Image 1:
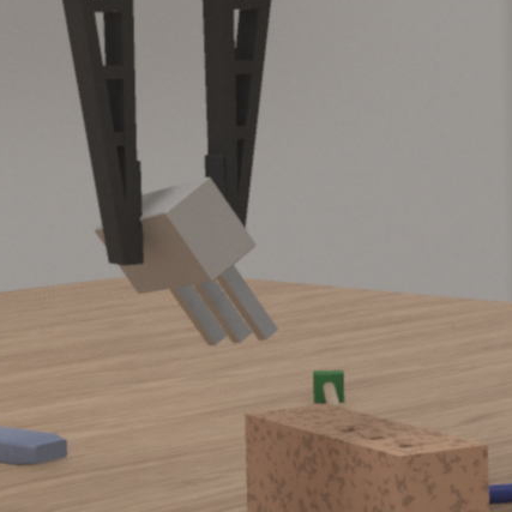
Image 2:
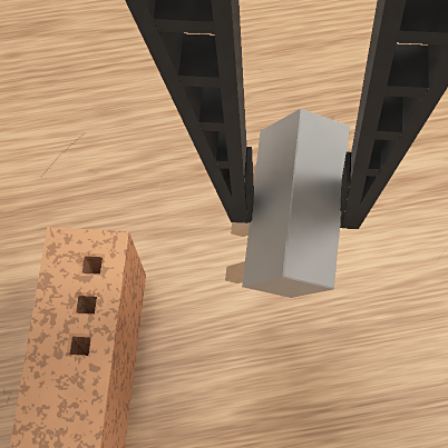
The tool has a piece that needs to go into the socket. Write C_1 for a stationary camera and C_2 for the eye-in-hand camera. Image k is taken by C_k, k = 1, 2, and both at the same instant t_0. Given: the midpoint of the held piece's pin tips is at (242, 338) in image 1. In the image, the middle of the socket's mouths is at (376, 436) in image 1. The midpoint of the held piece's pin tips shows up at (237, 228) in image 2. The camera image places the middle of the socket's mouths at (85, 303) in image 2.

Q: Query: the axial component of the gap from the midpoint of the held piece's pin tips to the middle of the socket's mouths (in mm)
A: 27.9 mm

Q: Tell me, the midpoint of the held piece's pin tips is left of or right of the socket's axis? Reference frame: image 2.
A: Right

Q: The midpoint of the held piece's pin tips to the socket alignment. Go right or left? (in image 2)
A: Left

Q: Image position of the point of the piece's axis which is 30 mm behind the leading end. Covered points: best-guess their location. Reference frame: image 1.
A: (164, 225)

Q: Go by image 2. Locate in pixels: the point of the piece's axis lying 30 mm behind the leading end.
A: (303, 204)

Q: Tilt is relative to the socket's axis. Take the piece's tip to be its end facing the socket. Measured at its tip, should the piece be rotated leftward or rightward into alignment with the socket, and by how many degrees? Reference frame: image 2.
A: Rightward, 24°

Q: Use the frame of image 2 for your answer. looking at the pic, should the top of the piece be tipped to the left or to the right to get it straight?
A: left

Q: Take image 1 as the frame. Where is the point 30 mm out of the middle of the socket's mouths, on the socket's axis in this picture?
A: (373, 307)

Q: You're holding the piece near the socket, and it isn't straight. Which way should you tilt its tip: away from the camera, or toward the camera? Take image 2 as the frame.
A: toward

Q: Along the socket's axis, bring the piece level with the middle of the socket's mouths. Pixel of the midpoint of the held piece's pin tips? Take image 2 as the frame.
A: (241, 270)

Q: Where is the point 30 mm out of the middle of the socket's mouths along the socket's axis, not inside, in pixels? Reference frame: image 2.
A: (59, 262)

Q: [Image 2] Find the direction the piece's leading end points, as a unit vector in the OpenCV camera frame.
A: [-0.50, 0.10, 0.86]

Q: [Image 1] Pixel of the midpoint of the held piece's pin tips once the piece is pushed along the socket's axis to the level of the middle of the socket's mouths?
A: (246, 466)
